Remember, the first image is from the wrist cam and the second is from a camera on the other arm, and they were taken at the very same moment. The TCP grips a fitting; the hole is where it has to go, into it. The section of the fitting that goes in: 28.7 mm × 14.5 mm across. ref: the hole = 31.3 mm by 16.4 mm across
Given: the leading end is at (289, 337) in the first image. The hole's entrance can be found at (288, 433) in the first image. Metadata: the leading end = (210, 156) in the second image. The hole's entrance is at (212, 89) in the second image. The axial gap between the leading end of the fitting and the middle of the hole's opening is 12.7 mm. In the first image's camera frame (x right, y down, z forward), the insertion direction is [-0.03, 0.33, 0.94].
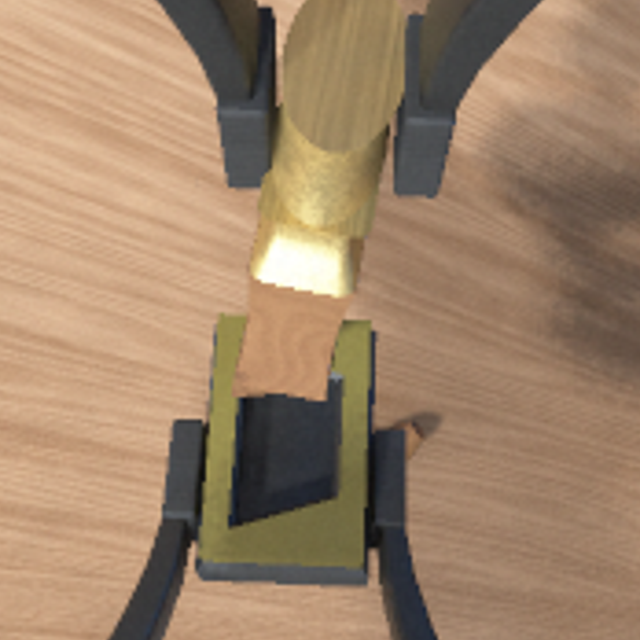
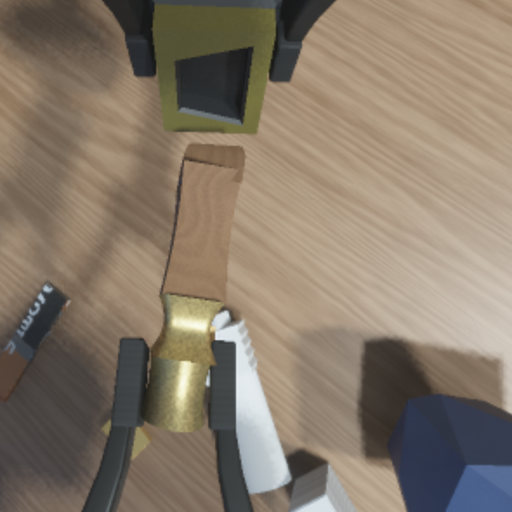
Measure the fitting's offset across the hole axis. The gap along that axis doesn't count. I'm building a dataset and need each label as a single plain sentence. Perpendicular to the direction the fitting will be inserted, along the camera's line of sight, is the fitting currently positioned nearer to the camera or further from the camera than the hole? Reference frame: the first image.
It is positioned further from the camera.
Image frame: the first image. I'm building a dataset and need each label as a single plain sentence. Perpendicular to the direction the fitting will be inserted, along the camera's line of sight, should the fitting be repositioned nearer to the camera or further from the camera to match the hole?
It should be repositioned nearer to the camera.
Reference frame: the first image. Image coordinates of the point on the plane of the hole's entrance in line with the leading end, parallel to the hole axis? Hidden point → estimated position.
(291, 362)
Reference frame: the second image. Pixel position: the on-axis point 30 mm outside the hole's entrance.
(208, 195)
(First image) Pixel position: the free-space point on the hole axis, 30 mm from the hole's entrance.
(284, 380)
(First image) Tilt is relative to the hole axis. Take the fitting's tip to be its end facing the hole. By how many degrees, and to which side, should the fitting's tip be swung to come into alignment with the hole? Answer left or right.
7.4 degrees, right
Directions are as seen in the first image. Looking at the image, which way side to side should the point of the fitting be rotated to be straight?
Right
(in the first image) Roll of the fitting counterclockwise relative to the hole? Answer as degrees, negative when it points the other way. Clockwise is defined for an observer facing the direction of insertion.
-6.9
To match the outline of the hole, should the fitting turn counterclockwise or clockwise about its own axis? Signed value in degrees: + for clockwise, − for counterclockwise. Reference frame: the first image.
-6.9
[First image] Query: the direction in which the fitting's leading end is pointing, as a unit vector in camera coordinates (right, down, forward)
[-0.15, 0.50, 0.85]
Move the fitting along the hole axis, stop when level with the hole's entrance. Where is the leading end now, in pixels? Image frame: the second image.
(211, 116)
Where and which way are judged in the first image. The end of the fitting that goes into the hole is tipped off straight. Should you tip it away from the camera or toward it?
away
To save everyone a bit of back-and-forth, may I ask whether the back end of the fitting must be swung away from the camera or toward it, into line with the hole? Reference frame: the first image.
Toward
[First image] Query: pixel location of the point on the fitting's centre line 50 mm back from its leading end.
(330, 137)
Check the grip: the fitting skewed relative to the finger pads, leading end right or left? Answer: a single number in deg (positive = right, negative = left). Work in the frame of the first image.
-6.2
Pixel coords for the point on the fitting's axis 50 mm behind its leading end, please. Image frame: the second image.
(181, 354)
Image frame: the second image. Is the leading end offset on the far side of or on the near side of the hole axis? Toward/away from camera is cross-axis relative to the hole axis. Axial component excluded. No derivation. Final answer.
Far side
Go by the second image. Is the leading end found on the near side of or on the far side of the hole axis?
Far side
